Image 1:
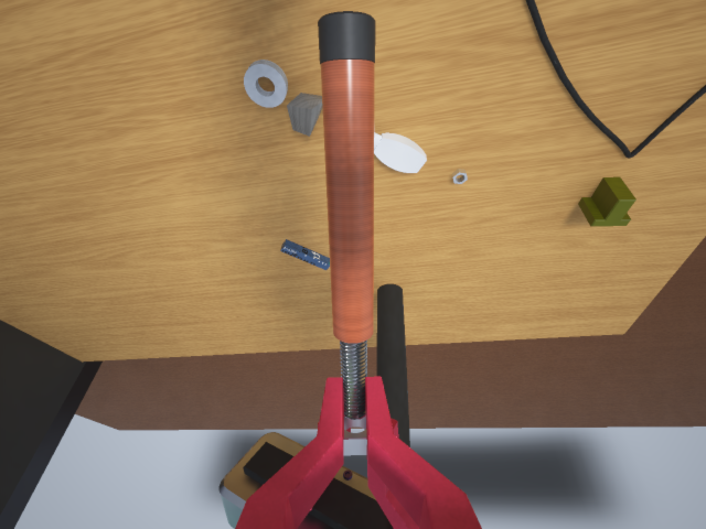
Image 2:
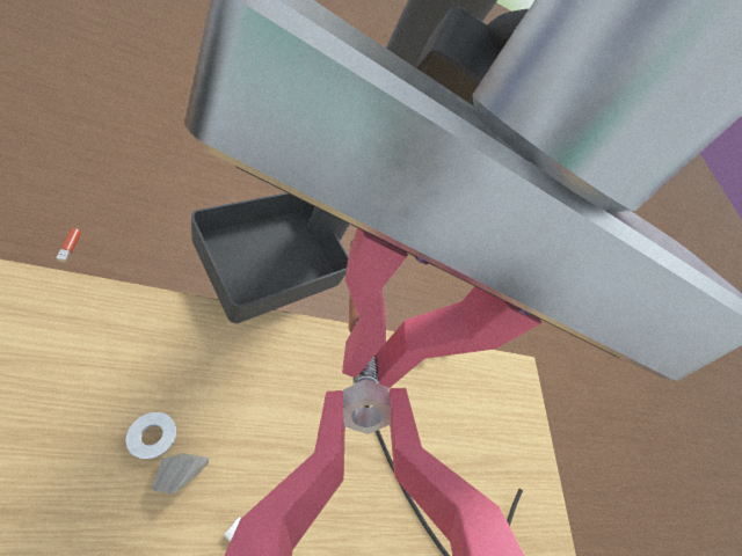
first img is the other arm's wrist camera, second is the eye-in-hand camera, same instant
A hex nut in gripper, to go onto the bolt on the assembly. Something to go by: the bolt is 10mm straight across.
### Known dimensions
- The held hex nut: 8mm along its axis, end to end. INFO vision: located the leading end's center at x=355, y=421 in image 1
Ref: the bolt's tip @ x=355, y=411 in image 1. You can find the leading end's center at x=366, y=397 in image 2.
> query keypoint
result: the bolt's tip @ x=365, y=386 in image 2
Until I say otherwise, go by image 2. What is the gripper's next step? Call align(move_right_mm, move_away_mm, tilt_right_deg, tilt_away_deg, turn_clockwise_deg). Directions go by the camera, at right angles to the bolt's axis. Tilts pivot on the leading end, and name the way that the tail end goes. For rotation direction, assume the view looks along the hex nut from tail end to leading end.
align(-0.1, 0.1, 0, 0, 0)

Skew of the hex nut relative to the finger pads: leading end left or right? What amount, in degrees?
0°
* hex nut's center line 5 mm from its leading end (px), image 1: x=355, y=431
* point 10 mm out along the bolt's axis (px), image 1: x=355, y=430
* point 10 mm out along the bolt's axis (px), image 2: x=366, y=407
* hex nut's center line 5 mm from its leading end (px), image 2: x=366, y=408
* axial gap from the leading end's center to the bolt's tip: 5.3 mm
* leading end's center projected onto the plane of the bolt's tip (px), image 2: x=366, y=386
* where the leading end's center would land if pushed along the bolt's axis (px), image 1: x=355, y=411
